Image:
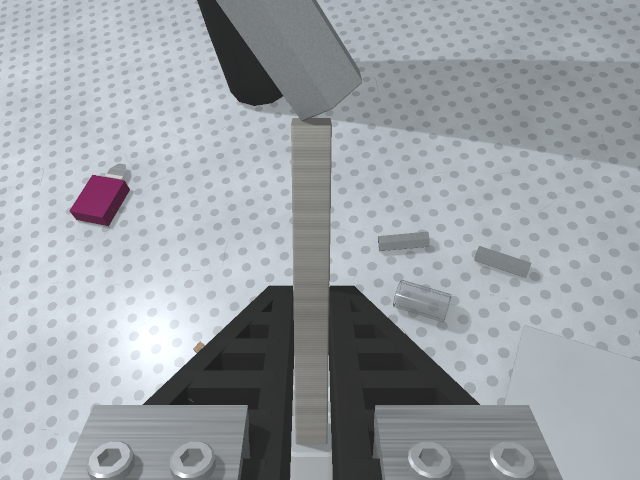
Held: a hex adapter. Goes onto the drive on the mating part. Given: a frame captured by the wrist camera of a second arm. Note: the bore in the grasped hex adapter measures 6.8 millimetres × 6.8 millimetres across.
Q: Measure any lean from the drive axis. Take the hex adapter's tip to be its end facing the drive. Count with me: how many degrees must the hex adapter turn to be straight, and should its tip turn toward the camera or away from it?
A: 10 degrees, toward the camera.
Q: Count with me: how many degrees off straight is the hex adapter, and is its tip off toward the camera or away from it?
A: 10 degrees, away from the camera.
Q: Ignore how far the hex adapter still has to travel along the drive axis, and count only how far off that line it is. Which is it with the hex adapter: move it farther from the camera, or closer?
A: Move it closer to the camera, 2.8 mm.
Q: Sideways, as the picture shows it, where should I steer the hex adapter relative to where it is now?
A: Further left
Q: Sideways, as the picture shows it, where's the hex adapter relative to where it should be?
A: Too far right
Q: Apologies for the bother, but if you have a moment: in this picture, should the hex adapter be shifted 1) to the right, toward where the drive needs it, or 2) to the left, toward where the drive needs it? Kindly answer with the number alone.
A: 2
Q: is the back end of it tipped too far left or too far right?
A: left
